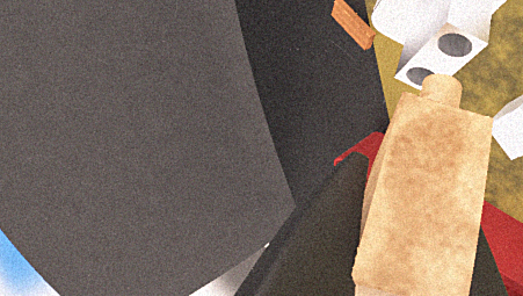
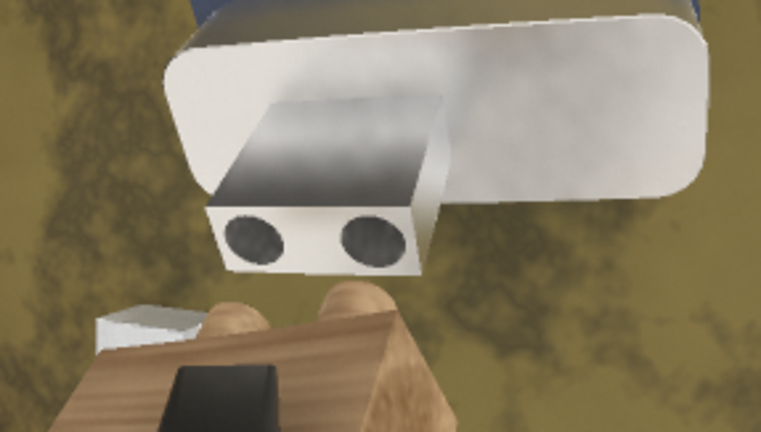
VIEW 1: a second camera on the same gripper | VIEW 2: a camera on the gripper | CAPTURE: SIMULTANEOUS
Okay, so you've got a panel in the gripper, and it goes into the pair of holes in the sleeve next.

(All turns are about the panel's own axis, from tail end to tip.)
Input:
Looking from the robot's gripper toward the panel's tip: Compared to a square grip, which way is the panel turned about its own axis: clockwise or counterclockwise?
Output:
counterclockwise
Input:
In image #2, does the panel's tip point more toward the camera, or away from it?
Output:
away
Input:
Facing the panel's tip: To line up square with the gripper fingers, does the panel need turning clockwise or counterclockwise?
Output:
counterclockwise
